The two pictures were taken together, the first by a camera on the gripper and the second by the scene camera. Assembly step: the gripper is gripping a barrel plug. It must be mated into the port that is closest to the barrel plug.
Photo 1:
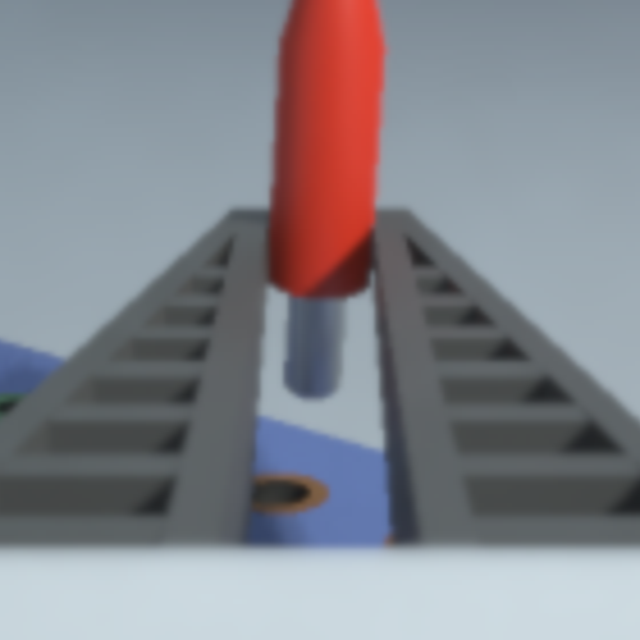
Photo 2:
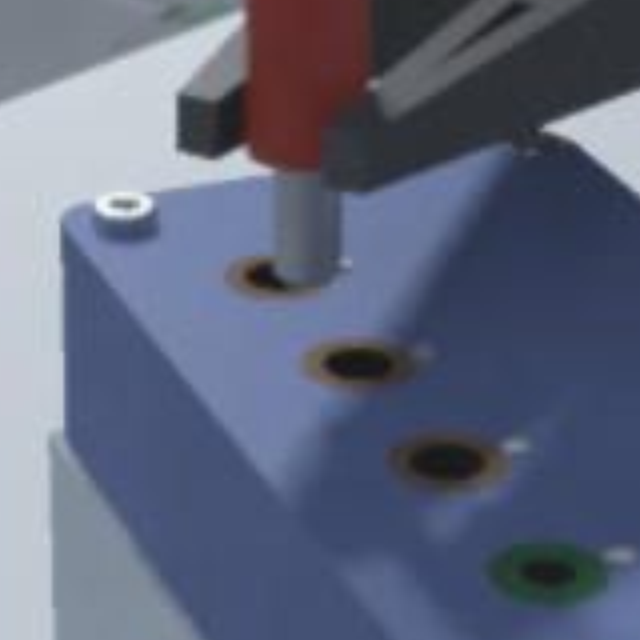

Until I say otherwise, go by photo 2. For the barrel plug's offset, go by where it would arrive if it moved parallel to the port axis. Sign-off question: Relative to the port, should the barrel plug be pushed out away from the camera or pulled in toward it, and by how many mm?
Out away from the camera, 1.5 mm
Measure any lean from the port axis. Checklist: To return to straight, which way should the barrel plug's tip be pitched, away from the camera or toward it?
The tip should be pitched 4.2° away from the camera.
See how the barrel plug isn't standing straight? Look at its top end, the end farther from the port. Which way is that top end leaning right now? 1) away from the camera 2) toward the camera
1
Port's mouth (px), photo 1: [278, 493]
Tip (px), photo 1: [311, 392]
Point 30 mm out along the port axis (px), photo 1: [277, 179]
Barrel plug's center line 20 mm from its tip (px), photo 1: [323, 188]
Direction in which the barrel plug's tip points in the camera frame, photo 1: [-0.06, 0.98, 0.16]
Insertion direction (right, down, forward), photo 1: [0.00, 0.99, 0.11]
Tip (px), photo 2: [307, 279]
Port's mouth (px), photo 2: [358, 364]
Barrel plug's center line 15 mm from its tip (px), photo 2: [307, 103]
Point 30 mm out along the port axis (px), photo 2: [369, 25]
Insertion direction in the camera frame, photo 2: [0.03, 0.85, 0.53]
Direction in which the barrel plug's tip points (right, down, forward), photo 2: [0.05, 0.88, 0.47]
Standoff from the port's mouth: 8.6 mm
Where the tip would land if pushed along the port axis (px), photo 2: [305, 371]
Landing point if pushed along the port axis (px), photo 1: [311, 478]
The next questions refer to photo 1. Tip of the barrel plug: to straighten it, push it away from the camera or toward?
Toward
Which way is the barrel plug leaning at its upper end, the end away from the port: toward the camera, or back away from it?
Toward the camera
